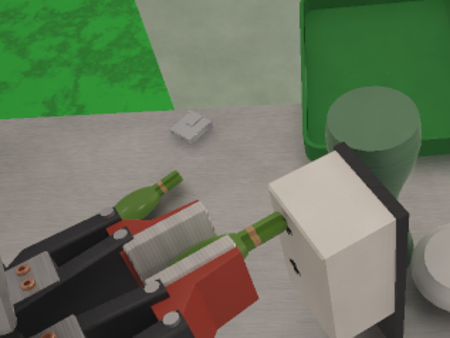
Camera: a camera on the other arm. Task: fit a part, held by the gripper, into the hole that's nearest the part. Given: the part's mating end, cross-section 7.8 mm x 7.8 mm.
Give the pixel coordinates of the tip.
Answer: [282, 220]

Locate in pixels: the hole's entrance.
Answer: [285, 225]

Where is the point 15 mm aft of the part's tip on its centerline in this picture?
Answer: [245, 241]

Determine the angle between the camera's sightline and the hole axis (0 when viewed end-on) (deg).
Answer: 78°

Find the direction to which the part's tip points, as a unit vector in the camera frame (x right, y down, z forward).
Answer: [0.82, -0.47, 0.32]

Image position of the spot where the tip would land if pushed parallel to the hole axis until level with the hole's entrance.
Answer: [285, 218]

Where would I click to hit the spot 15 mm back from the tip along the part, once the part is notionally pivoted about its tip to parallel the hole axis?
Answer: [244, 240]

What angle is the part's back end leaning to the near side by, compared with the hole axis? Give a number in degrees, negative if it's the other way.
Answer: 2

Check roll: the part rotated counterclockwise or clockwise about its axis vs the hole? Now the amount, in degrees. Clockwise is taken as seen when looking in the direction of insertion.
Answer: Can't tell exactly from this view: somewhere between 7° clockwise and 23° counterclockwise. A closer look or another angle would help.

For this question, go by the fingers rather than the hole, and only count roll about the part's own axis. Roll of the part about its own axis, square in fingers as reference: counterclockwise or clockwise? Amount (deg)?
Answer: Can't tell exactly from this view: somewhere between 13° clockwise and 17° counterclockwise. I'd look again from closer, or from another side.

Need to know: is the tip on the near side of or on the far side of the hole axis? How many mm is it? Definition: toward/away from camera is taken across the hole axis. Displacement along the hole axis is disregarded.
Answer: Hard to tell from this view: somewhere between 11.0 mm to the near side and 0.0 mm. I'd look again from closer, or from another side.

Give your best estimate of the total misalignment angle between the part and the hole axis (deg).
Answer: 3°
